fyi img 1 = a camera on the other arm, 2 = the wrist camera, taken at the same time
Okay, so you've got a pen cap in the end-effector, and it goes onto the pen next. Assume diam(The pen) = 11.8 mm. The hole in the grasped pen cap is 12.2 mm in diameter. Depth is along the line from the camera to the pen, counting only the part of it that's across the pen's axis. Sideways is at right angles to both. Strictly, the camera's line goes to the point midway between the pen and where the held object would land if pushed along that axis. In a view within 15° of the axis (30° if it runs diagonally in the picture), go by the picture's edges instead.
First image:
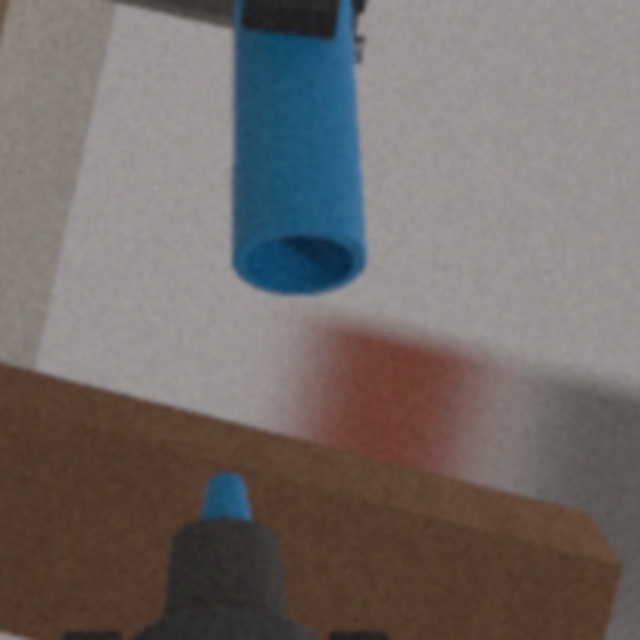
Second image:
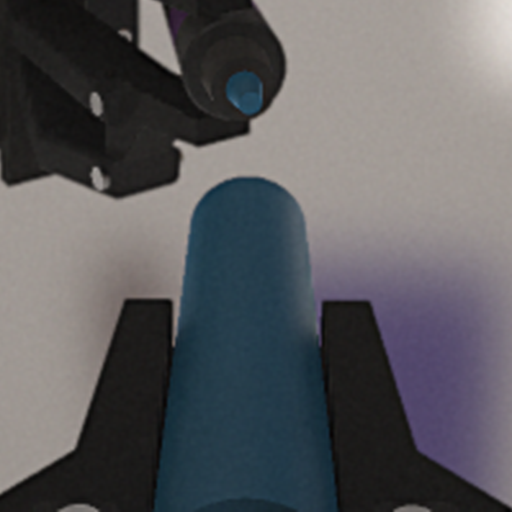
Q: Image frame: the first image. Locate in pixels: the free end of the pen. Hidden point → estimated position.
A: (225, 482)

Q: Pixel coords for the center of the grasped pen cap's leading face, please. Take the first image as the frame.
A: (299, 264)

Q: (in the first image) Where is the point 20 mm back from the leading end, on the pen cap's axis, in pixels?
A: (295, 121)

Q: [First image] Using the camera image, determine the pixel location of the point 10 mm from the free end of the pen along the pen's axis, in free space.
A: (225, 396)

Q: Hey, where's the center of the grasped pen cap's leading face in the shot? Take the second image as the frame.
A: (247, 230)

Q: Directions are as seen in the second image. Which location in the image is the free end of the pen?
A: (250, 103)

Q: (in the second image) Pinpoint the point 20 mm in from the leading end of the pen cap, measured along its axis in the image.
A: (247, 315)

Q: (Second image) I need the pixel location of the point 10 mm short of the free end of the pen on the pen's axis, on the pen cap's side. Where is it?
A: (261, 126)

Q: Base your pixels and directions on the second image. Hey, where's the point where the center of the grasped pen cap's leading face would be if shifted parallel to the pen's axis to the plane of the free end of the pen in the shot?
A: (223, 156)

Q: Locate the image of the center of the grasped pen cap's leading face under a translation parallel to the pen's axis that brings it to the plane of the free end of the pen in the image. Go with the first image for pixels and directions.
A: (310, 460)

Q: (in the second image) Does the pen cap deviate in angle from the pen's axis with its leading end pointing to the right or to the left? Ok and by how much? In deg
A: Right, 8.6°

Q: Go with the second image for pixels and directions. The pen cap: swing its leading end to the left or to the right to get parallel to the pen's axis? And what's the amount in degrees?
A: Left, 8.6°

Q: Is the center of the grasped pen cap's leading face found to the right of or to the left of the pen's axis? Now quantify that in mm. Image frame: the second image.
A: Left, 6.8 mm

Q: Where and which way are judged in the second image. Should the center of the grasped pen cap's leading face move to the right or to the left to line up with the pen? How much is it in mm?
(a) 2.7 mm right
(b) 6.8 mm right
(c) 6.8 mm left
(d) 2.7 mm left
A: b

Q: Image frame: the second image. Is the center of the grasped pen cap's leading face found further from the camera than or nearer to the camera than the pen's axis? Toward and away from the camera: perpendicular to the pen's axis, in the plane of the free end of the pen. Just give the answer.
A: Further

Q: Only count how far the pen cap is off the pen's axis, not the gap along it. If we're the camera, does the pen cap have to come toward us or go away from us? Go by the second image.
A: toward us

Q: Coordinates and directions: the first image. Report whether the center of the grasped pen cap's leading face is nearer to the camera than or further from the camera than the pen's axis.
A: Nearer

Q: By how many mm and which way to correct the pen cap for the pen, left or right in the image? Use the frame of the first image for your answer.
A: 8.4 mm left

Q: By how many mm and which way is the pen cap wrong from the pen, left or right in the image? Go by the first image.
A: 8.4 mm right
